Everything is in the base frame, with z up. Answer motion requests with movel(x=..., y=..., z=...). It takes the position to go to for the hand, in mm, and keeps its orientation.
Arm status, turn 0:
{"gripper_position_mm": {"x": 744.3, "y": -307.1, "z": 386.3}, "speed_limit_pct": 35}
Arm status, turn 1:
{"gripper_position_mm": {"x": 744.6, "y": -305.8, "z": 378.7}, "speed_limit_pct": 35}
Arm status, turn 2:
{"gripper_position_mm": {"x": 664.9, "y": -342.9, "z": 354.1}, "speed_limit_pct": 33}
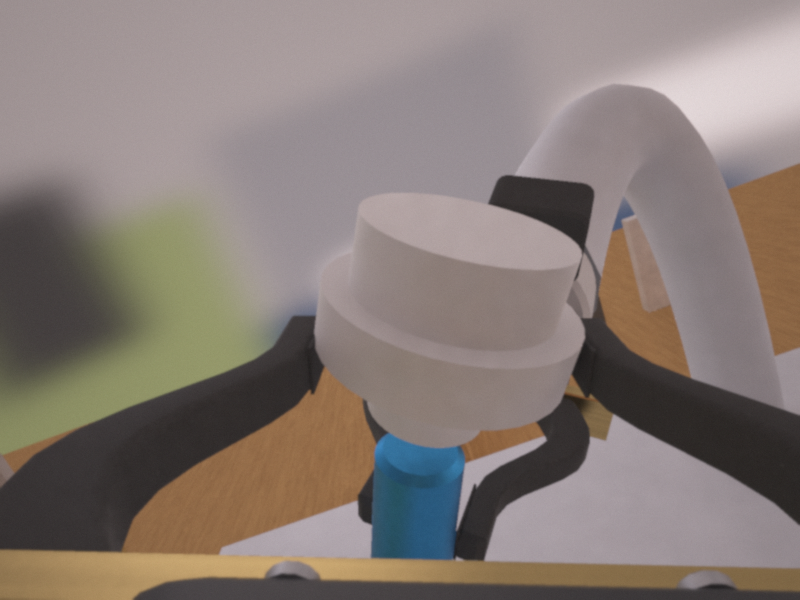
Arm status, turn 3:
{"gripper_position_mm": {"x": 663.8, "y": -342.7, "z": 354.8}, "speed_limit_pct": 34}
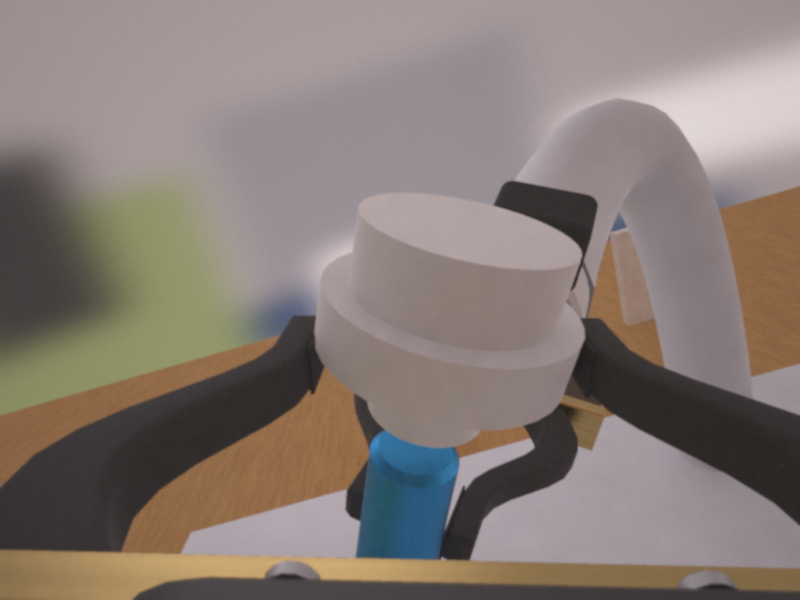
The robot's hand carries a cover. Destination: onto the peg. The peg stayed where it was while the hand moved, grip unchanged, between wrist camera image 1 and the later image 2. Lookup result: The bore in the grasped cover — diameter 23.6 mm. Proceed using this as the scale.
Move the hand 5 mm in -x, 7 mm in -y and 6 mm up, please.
movel(x=658.8, y=-349.7, z=360.8)
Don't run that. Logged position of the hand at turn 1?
{"x": 744.6, "y": -305.8, "z": 378.7}
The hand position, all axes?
{"x": 663.8, "y": -342.7, "z": 354.8}
